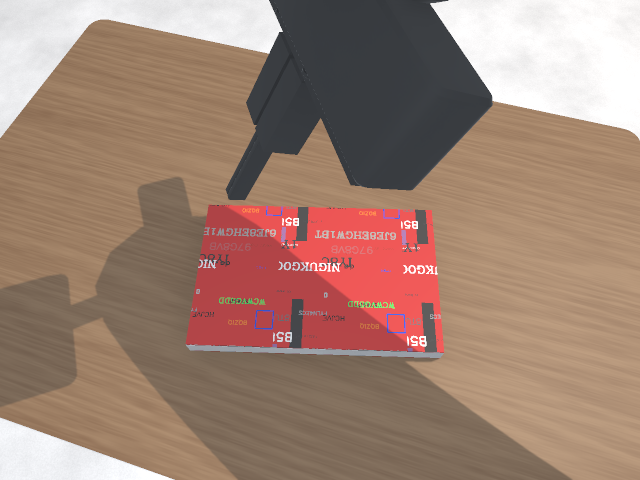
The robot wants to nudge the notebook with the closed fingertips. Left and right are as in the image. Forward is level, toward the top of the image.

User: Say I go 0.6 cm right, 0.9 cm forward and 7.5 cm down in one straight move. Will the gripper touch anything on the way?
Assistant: Yes.
